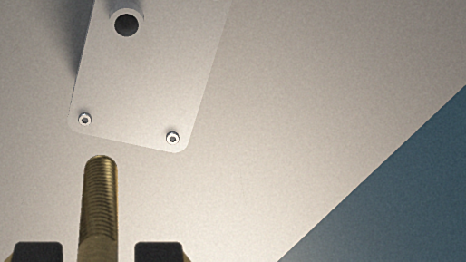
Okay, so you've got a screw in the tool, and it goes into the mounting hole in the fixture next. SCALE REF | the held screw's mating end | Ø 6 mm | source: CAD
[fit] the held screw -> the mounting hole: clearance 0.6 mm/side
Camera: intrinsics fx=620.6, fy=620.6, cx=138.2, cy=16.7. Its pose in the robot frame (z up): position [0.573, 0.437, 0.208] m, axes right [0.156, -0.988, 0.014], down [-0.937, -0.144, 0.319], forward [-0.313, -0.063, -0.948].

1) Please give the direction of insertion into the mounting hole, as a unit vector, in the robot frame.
[0.00, 0.00, -1.00]

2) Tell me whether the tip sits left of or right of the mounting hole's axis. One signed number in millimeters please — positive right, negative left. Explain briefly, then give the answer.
Tip at (101, 168), mounting hole at (126, 25)
Gap along the axis ≈ 75.7 mm
Pushed straight in, it lands at (112, 25)
Its miss has a component of 14.2 px left
Scale that way ≈ 3.43 px/mm
Offset = 14.2 / 3.43 = 4.1 mm
Final answer: -4.1

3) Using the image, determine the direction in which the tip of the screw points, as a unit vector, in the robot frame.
[-0.01, 0.02, -1.00]

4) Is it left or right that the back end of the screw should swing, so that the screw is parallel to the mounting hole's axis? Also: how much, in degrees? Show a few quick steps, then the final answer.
Tip at (101, 168)
20 mm back along its center line: (98, 243)
If it were straight, that would be at (95, 244)
The difference has a component of 3.2 px right
At about 6.89 px/mm, that's 3.2 / 6.89 = 0.5 mm
Its back end leans asin(0.5 / 20) = 1° that way, so its tip points left
Final answer: Left, 1 deg

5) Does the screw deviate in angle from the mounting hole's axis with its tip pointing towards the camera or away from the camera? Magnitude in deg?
0 deg

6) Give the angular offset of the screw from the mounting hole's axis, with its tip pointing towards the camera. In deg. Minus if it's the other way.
0

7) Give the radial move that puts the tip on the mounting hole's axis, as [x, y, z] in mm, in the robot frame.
[0.8, -4.1, 0.0]
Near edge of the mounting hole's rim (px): (127, 13)
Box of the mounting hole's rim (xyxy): [114, 13, 138, 36]
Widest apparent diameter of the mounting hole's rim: 24 px
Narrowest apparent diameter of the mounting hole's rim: 23 px
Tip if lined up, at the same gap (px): (124, 167)
